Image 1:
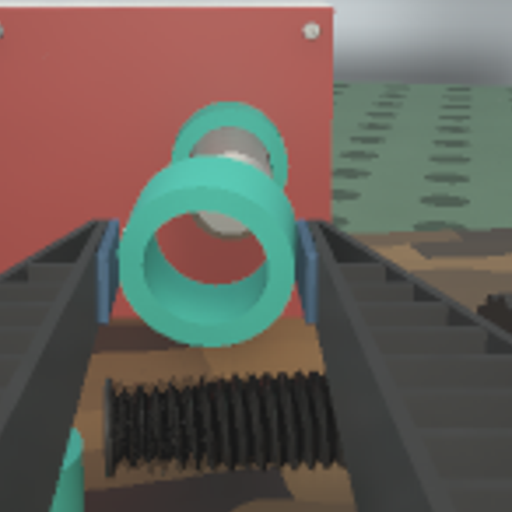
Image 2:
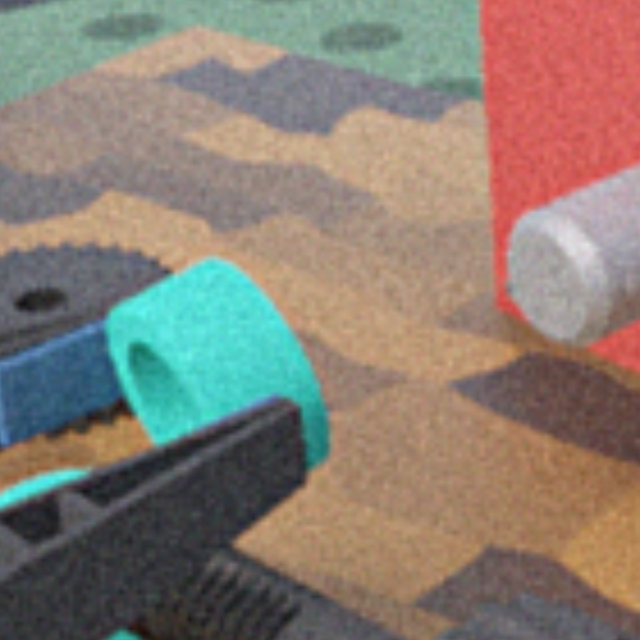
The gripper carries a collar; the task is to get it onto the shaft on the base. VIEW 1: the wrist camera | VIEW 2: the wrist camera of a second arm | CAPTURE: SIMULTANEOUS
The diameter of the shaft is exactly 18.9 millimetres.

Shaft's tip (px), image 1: [231, 199]
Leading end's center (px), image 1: [214, 232]
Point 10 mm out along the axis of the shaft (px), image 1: [232, 211]
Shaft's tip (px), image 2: [546, 285]
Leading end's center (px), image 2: [264, 361]
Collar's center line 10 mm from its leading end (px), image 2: [194, 402]
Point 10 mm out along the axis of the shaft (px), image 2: [488, 311]
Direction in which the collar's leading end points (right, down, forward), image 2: [0.81, -0.48, 0.35]
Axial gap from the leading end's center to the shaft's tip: 4.23 cm
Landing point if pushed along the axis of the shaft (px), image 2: [526, 245]
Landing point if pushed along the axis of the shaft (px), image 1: [214, 178]

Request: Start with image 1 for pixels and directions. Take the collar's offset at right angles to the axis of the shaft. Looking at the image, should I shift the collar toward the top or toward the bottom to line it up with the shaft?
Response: Shift it toward the bottom of the image.

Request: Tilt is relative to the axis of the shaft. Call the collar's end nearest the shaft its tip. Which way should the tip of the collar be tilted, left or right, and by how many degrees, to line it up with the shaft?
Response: Left, 6.0 degrees

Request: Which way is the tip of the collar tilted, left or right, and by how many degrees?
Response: Right, 6.0 degrees

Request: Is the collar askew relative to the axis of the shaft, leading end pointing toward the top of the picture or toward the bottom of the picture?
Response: Up

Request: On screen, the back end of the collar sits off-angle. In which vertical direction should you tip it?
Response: Up

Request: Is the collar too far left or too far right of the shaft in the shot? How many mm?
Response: Left, 3.6 mm

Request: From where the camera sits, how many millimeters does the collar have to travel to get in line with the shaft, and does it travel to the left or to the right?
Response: 3.6 mm, to the right
